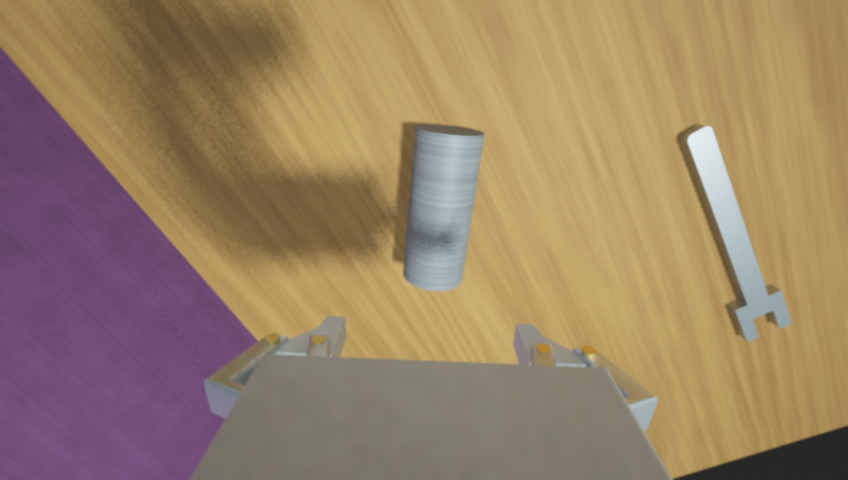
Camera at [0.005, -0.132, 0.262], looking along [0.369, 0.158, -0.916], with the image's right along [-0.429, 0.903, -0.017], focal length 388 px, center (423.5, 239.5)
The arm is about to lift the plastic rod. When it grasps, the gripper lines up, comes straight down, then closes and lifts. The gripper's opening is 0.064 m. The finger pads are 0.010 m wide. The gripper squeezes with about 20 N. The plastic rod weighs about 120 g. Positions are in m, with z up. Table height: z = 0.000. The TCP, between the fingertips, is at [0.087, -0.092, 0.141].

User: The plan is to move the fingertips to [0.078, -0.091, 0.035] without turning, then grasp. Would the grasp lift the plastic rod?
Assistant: No.

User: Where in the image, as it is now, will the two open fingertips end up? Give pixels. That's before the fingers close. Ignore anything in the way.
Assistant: [386, 214] and [489, 218]

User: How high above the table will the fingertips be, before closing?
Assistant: 0.035 m
